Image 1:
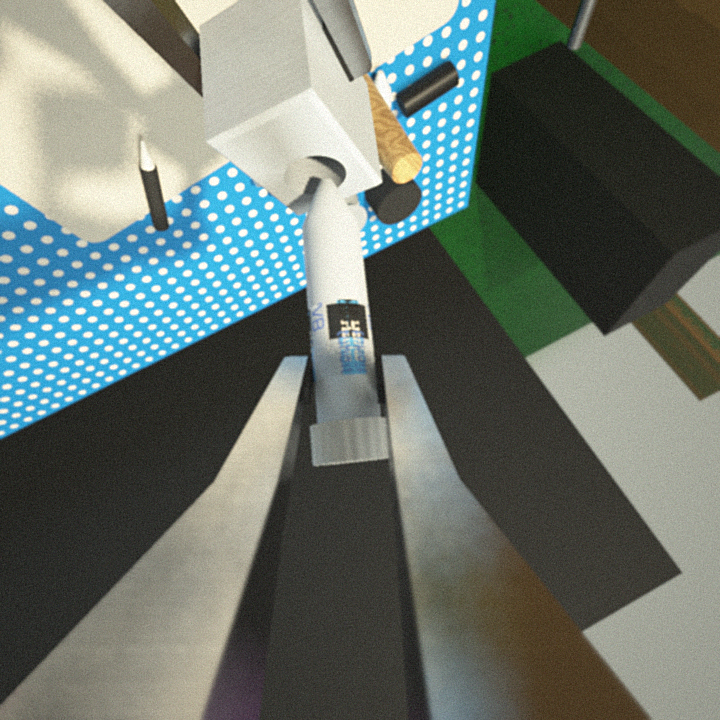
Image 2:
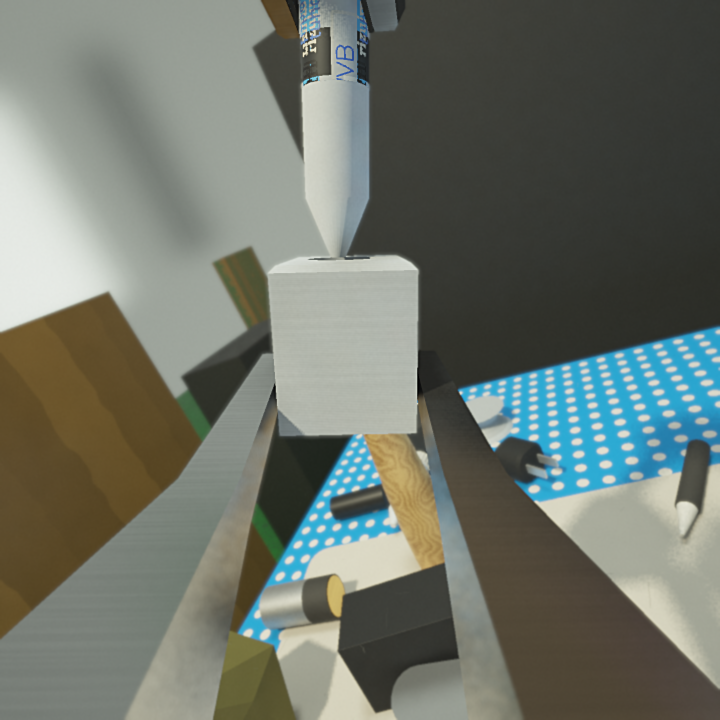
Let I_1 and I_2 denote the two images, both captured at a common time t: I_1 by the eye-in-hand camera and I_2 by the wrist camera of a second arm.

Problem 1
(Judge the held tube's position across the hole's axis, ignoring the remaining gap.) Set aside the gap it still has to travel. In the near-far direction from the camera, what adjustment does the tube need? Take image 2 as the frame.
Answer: Move it nearer the camera.
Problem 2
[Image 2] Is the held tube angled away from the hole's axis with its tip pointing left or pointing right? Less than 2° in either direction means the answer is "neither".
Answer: neither
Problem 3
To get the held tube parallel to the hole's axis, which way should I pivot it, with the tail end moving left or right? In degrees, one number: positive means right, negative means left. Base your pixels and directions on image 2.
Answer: -1
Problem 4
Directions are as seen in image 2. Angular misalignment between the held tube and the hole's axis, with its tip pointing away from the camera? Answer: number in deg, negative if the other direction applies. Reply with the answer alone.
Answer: 1
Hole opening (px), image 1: (315, 176)
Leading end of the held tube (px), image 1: (326, 182)
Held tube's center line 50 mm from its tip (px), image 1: (343, 355)
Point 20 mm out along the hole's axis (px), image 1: (323, 243)
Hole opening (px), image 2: (342, 258)
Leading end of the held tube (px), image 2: (338, 256)
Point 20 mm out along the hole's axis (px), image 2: (339, 171)
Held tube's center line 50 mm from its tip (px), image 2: (334, 28)
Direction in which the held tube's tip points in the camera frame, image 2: [0.00, 0.96, 0.27]
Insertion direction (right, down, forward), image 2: [0.02, 0.96, 0.26]
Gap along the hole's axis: 0.2 mm
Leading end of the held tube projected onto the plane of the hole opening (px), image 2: (338, 257)
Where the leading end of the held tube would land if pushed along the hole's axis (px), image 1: (326, 181)
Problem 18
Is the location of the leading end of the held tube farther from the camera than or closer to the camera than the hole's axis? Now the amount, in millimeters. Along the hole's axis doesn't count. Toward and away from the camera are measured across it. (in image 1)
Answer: Farther, 2.9 mm
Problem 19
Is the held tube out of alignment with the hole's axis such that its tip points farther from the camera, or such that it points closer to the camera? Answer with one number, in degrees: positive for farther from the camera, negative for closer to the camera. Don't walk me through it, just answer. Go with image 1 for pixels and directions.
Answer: 0
